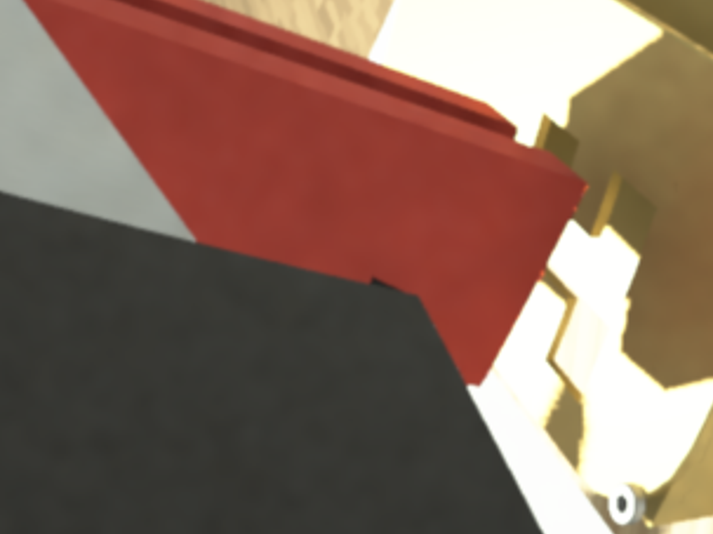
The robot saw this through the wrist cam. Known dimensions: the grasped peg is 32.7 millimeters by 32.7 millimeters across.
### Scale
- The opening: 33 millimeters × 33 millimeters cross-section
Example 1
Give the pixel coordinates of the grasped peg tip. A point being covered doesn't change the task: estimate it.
(492, 239)
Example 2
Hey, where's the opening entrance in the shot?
(562, 252)
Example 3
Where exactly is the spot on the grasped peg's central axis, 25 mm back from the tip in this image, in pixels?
(351, 196)
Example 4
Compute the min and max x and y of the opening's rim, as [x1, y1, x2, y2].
[485, 119, 656, 389]
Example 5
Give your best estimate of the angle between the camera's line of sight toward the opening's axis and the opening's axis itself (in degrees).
54
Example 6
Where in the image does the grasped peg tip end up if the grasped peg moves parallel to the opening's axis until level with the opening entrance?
(560, 240)
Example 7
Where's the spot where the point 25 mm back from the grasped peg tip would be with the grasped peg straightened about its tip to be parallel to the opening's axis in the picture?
(342, 236)
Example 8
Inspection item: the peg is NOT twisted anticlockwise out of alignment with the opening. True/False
False
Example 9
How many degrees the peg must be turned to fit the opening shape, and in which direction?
4° clockwise
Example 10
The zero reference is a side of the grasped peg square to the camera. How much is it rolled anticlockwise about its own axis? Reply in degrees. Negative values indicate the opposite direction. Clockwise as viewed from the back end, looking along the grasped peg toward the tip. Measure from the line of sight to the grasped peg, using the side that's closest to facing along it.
-17
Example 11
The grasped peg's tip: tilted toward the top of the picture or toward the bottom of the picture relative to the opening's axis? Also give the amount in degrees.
13° down
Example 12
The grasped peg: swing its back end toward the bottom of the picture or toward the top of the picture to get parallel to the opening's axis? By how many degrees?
13° down
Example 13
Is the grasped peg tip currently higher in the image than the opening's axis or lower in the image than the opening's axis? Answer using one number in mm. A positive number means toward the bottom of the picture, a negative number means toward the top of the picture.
-2
